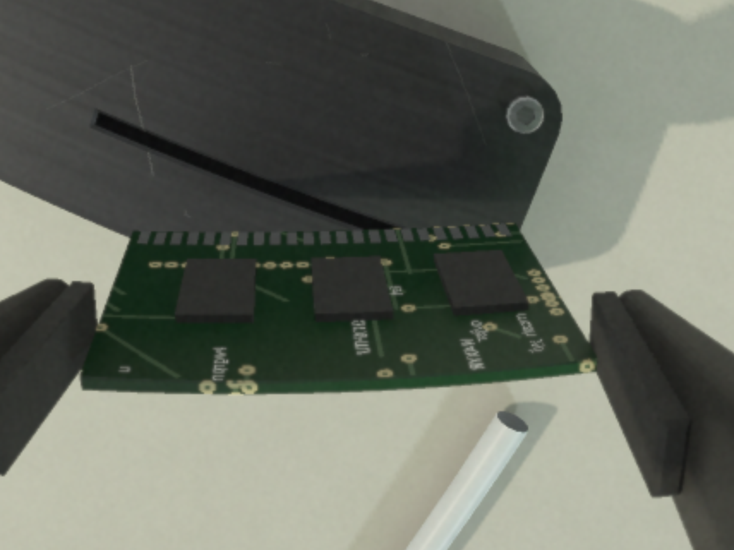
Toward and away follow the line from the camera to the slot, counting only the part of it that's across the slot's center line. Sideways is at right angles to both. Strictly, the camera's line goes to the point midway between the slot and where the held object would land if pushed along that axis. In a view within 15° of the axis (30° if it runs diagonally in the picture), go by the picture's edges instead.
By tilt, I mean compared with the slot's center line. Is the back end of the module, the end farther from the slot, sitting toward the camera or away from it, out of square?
Away from it
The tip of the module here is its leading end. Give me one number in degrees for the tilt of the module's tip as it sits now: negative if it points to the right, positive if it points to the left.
+8°
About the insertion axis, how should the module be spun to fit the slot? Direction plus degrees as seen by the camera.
CW 20°
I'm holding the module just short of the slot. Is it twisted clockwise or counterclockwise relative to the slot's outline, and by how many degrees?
Counterclockwise, 20 degrees.
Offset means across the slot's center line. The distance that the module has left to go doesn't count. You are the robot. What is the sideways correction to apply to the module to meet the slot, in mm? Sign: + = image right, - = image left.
-10 mm
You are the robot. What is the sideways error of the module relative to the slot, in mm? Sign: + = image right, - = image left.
+10 mm
